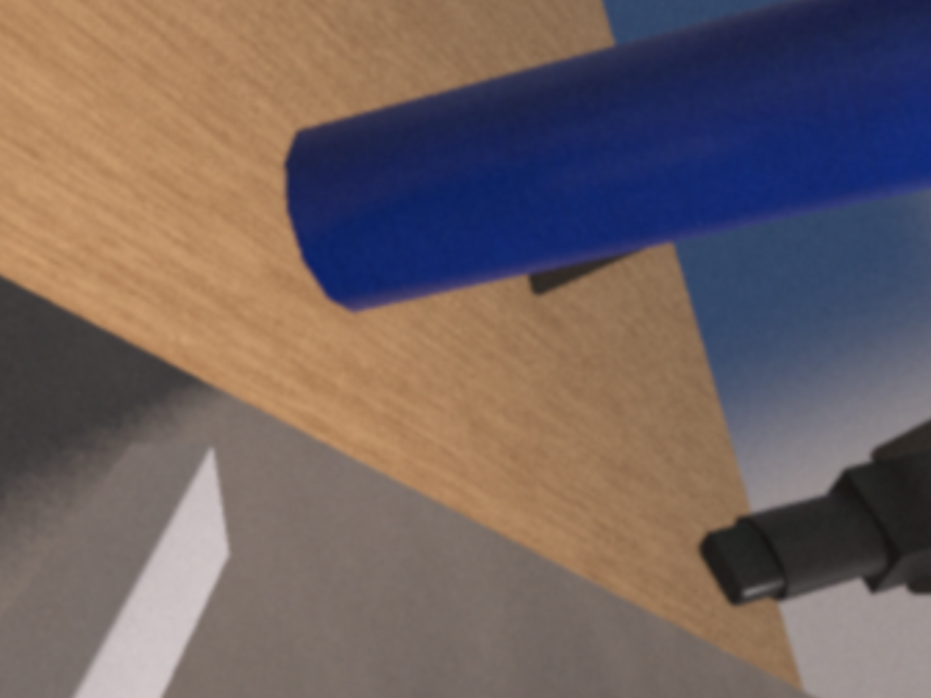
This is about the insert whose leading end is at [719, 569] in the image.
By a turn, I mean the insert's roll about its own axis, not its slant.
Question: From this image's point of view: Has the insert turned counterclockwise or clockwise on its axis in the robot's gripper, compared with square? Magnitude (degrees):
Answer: Counterclockwise, 27°

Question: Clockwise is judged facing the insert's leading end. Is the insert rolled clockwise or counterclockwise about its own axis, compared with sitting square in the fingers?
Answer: Counterclockwise

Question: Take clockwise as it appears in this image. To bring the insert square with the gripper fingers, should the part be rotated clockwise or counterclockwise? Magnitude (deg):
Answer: Clockwise, 27°

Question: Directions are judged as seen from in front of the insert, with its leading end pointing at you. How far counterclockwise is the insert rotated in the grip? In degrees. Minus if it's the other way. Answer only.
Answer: 27
